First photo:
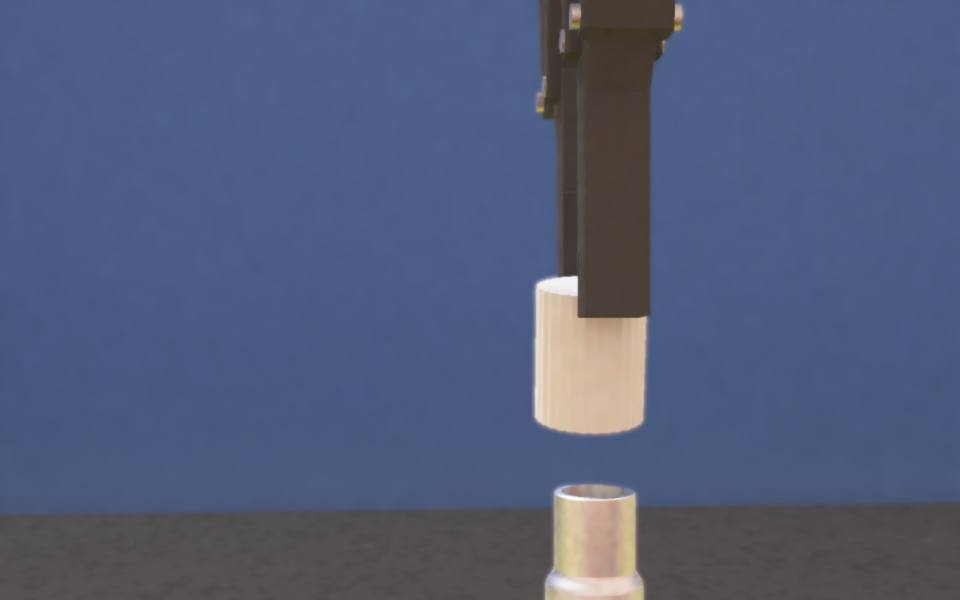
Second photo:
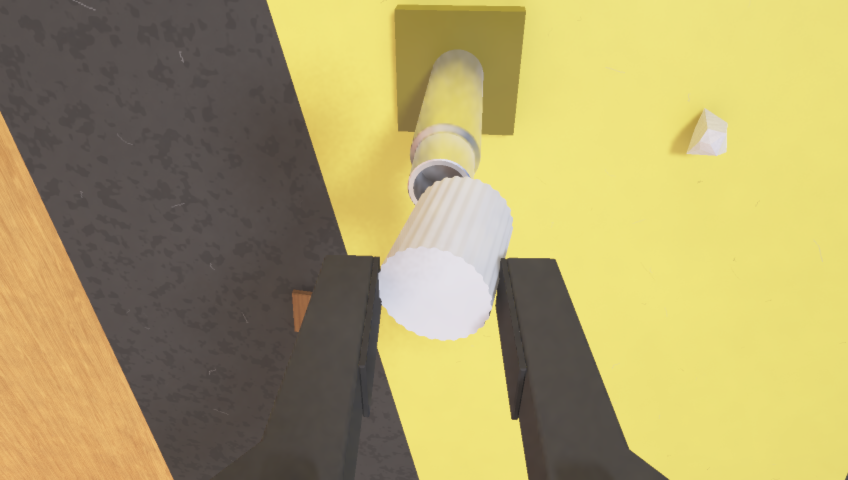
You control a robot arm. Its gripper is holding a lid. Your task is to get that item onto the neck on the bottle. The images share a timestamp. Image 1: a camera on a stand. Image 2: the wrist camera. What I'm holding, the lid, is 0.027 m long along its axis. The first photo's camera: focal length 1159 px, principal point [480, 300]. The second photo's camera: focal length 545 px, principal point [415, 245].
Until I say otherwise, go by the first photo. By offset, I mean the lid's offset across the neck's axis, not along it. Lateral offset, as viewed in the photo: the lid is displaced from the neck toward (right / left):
Left

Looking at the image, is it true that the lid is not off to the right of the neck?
Yes

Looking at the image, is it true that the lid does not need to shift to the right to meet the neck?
No

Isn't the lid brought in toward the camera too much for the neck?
No

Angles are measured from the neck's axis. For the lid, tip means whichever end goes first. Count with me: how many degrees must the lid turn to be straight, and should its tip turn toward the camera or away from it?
10 degrees, toward the camera.

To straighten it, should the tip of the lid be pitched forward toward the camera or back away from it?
The tip should be pitched forward toward the camera.

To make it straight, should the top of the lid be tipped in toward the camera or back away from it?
It should be tipped 10 degrees back away from the camera.
